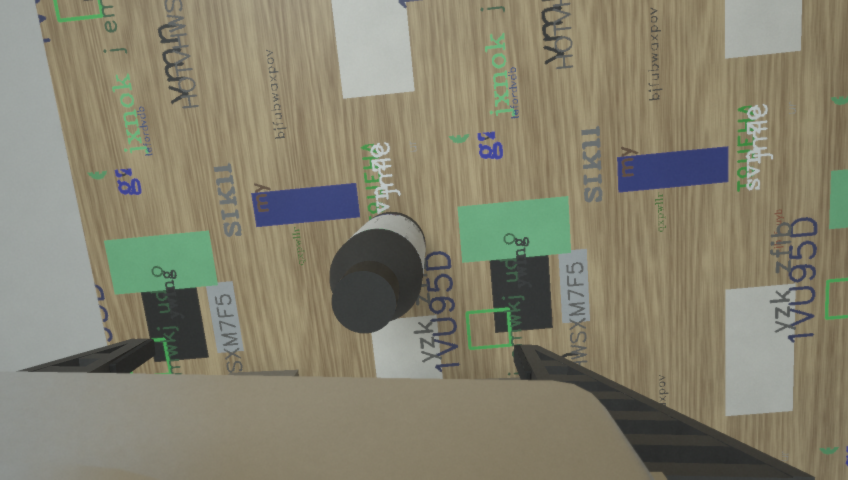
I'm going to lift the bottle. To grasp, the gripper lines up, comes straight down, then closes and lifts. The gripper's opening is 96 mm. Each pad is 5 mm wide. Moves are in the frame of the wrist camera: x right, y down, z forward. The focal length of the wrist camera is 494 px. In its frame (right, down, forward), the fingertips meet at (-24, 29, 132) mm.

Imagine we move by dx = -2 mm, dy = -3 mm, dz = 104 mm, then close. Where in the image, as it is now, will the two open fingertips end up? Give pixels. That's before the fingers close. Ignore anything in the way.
(270, 292) and (470, 295)

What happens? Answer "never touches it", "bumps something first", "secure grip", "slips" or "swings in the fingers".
secure grip

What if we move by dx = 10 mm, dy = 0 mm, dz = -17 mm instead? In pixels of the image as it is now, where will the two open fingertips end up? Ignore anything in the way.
(156, 362) and (568, 369)

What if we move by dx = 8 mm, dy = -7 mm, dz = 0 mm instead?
(186, 321) and (545, 327)
